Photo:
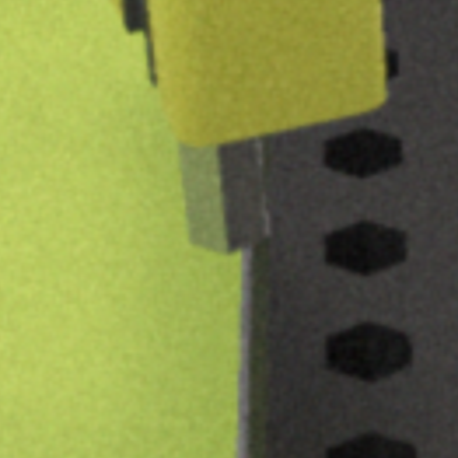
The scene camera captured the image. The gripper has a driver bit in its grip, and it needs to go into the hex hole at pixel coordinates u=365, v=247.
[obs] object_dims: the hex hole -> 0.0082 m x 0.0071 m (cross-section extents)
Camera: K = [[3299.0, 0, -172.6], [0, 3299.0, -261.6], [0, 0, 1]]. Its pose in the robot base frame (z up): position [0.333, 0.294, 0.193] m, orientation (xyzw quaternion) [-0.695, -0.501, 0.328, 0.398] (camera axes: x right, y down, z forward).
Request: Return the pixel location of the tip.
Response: (228, 232)
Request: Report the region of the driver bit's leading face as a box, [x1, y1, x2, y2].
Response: [194, 210, 261, 254]
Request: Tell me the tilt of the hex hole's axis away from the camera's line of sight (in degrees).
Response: 53 degrees
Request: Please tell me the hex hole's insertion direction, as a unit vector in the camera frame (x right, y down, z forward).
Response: [0.14, 0.88, 0.45]
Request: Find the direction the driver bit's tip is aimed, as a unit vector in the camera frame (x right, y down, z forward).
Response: [0.14, 0.88, 0.45]
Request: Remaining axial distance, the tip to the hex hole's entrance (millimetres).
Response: 0 mm
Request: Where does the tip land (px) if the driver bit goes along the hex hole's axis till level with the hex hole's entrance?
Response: (228, 233)
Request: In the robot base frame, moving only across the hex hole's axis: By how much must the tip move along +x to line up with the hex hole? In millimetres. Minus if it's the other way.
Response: 7
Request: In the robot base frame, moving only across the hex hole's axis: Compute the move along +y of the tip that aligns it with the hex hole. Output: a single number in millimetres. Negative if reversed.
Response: 10
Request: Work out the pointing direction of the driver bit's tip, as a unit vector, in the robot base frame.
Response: [0.03, 0.08, -1.00]
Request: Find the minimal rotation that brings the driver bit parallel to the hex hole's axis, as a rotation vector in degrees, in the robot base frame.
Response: [0, 0, 0]
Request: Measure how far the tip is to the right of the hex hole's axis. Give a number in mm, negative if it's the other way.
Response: -12
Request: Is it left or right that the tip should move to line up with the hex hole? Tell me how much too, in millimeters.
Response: right, 12 mm
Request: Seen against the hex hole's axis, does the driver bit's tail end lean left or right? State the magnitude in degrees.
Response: 0 degrees
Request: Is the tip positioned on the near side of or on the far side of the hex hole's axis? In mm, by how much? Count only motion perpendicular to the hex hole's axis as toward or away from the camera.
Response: far side, 3 mm
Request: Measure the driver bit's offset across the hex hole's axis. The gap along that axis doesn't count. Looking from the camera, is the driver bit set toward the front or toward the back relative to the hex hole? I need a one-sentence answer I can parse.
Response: It is set toward the back.
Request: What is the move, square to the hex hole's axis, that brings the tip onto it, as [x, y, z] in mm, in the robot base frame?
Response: [7.3, 9.6, 1.0]
